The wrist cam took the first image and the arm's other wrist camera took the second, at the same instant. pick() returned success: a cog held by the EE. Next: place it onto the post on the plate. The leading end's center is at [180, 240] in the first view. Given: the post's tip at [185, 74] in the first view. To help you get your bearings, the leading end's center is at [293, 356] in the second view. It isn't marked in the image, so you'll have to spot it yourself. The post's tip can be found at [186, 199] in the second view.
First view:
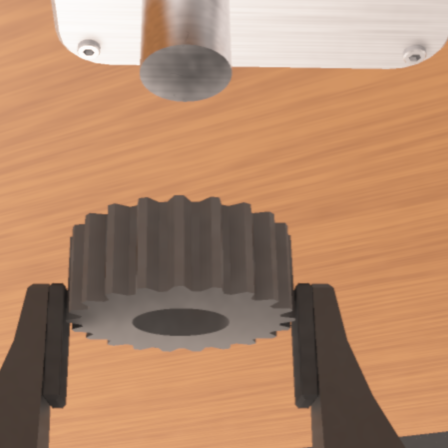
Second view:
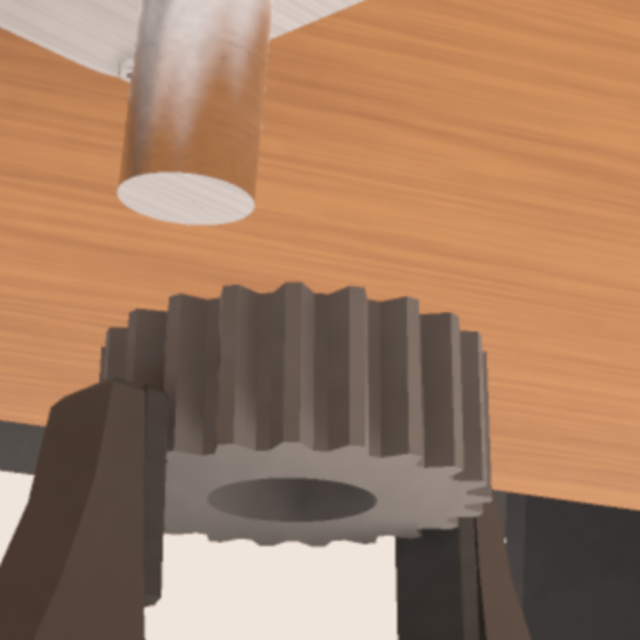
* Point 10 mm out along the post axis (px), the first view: [186, 140]
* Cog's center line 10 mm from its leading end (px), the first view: [180, 312]
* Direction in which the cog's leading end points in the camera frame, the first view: [0.00, -0.92, 0.40]
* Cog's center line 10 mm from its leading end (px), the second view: [292, 483]
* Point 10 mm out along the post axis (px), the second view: [174, 309]
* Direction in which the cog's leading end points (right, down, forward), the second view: [0.01, -0.93, 0.38]
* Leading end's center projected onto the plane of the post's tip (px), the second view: [309, 161]
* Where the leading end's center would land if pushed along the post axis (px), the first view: [180, 138]
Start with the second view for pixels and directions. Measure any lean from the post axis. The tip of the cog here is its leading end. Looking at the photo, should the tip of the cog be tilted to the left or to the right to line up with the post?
To the right.
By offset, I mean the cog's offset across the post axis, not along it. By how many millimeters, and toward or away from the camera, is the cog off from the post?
11 mm toward the camera.
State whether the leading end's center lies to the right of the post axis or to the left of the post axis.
Right
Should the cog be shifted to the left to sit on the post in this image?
Yes
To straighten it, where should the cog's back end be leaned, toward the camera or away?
It should be leaned away from the camera.
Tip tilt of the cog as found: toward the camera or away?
As found, the tip is tilted 4.3° away from the camera.
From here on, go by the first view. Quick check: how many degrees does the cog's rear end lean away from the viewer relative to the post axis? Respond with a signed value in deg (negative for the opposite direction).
+5.4
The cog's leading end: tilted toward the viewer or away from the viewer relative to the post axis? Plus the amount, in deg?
Toward, 5.4°
